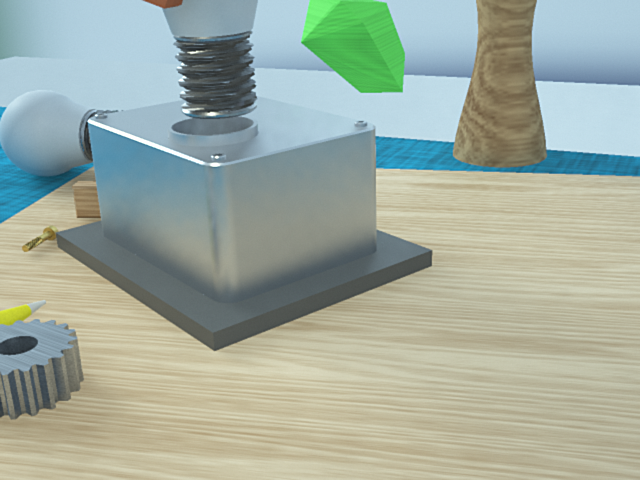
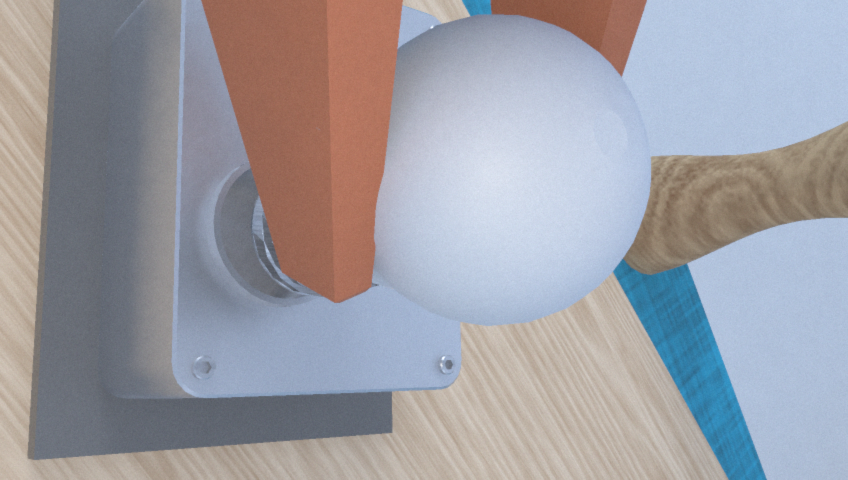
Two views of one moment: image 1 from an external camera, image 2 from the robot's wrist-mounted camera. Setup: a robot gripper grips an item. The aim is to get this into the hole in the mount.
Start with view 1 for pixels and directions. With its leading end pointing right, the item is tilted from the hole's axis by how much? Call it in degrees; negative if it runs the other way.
1
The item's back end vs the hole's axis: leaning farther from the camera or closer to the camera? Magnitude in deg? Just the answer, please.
Closer, 1°
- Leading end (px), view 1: (219, 110)
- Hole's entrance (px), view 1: (212, 124)
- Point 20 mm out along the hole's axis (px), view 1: (207, 64)
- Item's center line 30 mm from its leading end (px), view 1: (211, 17)
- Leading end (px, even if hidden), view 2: (309, 232)
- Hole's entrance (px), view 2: (285, 229)
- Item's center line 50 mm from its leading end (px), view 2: (476, 177)
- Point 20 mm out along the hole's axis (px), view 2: (339, 210)
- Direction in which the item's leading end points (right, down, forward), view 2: [-0.60, 0.15, 0.79]
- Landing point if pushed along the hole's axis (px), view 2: (297, 236)
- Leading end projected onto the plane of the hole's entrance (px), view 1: (220, 124)
